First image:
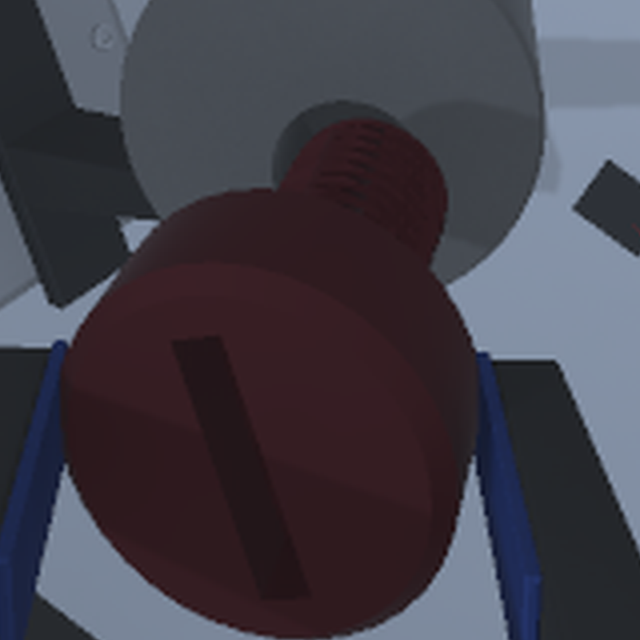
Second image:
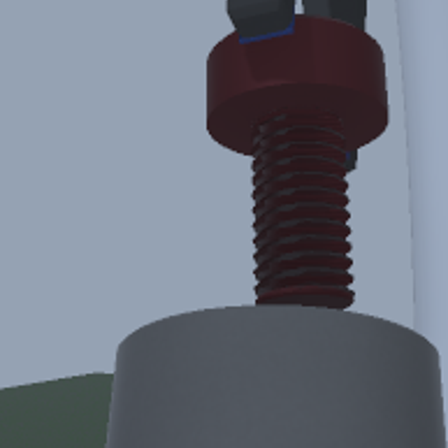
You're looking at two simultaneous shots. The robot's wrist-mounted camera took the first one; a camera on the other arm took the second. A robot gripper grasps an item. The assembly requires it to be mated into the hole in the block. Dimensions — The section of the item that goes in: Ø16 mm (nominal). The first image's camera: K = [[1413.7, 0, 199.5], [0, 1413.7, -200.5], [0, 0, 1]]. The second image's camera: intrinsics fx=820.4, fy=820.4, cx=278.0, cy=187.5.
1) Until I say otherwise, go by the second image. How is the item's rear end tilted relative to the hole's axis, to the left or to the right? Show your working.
Leading end at (304, 305)
30 mm back along its center line: (297, 127)
If it were straight, that would be at (304, 139)
The difference has a component of 6.8 px to the left
At about 5.92 px/mm, that's 6.8 / 5.92 = 1.1 mm
Its rear end leans asin(1.1 / 30) = 2° that way, so its leading end points to the right
Answer: Left

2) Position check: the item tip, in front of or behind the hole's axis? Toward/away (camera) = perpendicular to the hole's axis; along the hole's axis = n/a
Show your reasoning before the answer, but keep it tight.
The second image: leading end at (304, 305), hole at (322, 361)
The first image: leading end at (371, 188), hole at (348, 173)
Let g be the gap along the axis, d the offset away from the second image's camera, and s the offset to the right in the second image
s ≈ -2.5 mm
In the second image it looks 8.4 mm out along the axis: 0.96 g - 0.29 d = 8.4
In the first image it looks 2.5 mm across the axis (right is positive): 0.9 d + 0.43 s = 2.5
Solving: g = 9.9 mm, d = 4.0 mm
Answer: Behind

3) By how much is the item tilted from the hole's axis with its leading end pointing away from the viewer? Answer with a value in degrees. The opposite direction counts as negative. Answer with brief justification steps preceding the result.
Leading end at (304, 305)
30 mm back along its center line: (297, 127)
If it were straight, that would be at (304, 139)
The difference has a component of 13.7 px toward the viewer
At about 3.18 px/mm, that's 13.7 / 3.18 = 4.3 mm
Its rear end leans asin(4.3 / 30) = 8° that way, so its leading end points away from the viewer
Answer: +8
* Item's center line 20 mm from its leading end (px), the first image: (322, 295)
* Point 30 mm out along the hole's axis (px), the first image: (319, 333)
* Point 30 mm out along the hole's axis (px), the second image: (320, 178)
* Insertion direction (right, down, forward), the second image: [-0.02, 0.88, -0.48]
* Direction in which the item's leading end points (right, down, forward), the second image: [0.03, 0.94, -0.35]
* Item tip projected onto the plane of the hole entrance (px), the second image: (304, 369)
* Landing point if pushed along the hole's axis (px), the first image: (377, 143)
